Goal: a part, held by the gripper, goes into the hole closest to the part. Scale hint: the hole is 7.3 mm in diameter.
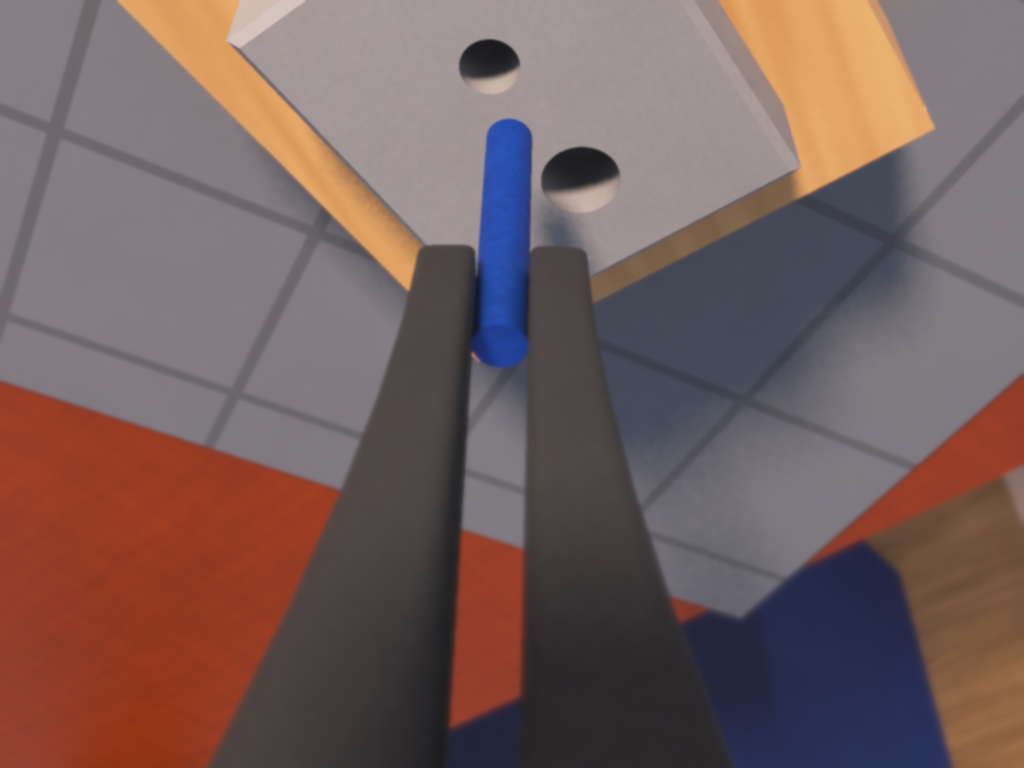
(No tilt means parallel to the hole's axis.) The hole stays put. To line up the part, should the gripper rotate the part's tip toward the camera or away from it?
Rotate the tip 1.6° toward the camera.

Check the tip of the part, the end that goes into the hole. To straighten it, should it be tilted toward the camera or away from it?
Toward the camera

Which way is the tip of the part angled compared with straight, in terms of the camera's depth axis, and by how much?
Away from the camera, 1.6°

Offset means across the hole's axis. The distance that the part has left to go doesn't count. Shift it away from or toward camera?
Toward

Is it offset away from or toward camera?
Away

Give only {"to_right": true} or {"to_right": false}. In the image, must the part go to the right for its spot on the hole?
{"to_right": false}
